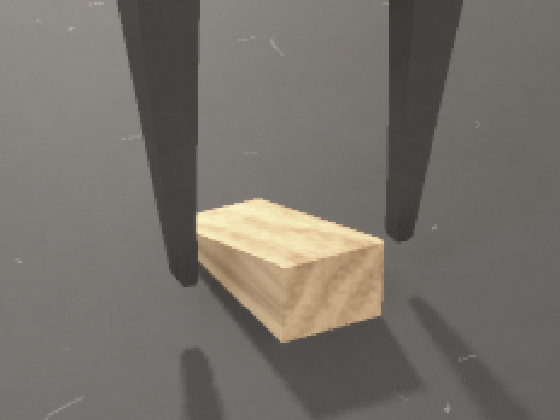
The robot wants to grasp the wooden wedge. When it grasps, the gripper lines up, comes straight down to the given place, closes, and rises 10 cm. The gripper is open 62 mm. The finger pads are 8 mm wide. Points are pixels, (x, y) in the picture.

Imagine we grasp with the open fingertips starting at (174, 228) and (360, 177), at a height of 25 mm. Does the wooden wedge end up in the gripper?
No.
